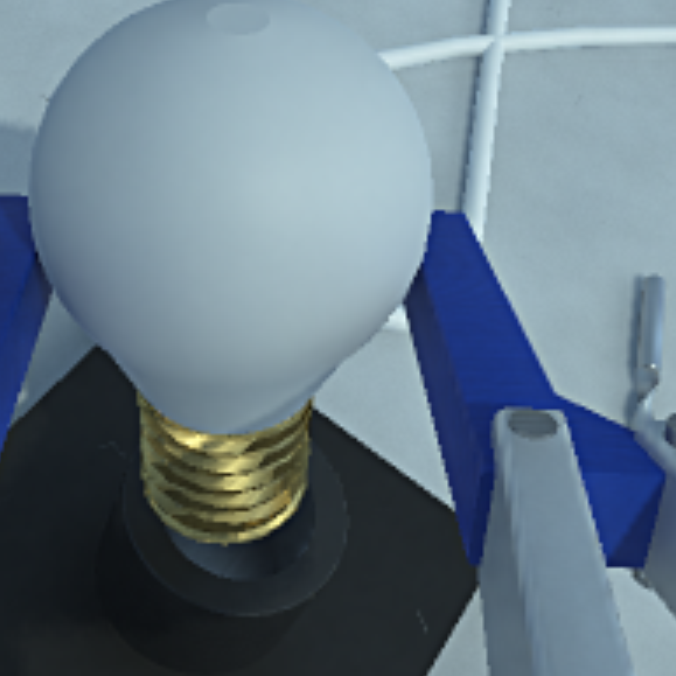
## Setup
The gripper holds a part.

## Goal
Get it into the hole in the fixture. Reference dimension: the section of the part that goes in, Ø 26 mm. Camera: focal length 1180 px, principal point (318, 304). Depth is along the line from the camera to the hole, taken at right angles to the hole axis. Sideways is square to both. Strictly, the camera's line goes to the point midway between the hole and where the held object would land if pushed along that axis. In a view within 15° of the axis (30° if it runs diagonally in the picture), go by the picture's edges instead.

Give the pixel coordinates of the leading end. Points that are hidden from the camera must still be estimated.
(224, 480)
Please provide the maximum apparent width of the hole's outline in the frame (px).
161 px
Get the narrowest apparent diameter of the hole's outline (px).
142 px
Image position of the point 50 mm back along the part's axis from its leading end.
(231, 234)
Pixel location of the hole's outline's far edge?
(270, 443)
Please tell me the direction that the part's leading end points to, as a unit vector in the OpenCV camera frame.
[-0.07, 0.73, 0.68]
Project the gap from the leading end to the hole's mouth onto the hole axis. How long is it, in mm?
14.2 mm
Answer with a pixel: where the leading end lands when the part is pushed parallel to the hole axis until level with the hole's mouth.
(203, 519)
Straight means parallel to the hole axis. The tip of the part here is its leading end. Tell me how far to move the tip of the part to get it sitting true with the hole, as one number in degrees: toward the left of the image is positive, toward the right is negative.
16°
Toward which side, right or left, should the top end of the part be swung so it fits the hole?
right
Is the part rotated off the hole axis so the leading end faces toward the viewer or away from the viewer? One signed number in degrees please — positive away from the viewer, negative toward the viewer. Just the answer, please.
-5
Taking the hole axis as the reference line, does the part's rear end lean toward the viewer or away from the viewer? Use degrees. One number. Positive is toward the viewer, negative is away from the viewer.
-5
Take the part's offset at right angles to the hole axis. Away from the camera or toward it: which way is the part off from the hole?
toward
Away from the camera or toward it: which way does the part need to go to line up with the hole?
away
